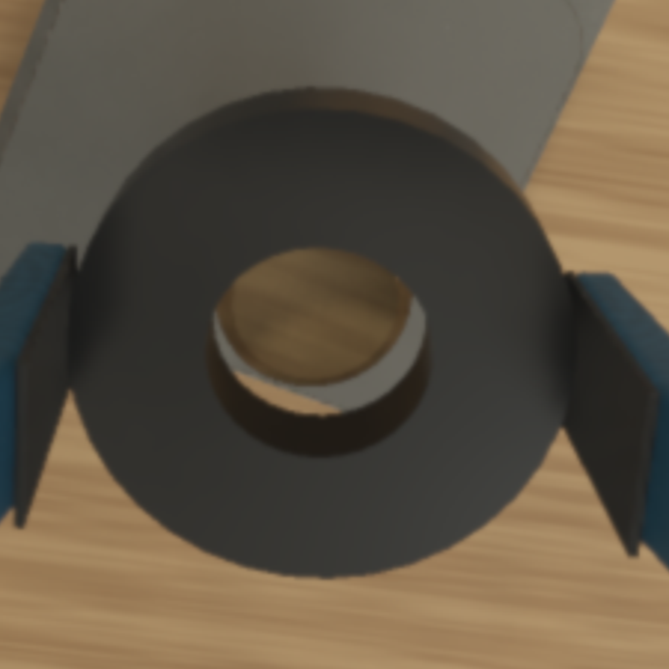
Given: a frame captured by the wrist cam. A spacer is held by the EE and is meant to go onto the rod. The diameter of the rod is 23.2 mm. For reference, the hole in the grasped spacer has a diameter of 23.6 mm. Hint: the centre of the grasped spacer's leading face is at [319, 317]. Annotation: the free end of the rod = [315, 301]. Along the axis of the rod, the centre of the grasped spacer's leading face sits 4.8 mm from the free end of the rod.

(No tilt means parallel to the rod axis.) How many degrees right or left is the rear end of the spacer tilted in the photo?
5.4° left.
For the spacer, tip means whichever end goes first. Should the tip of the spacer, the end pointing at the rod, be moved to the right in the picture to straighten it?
No
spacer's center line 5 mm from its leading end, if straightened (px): [323, 335]
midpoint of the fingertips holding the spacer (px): [317, 325]
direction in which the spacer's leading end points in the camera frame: [0.04, -0.24, 0.97]
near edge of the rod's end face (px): [297, 224]
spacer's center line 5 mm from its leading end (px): [318, 337]
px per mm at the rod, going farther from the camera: 8.2
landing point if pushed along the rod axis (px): [315, 301]
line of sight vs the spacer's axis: 24.1°
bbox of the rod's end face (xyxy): [232, 222, 398, 378]
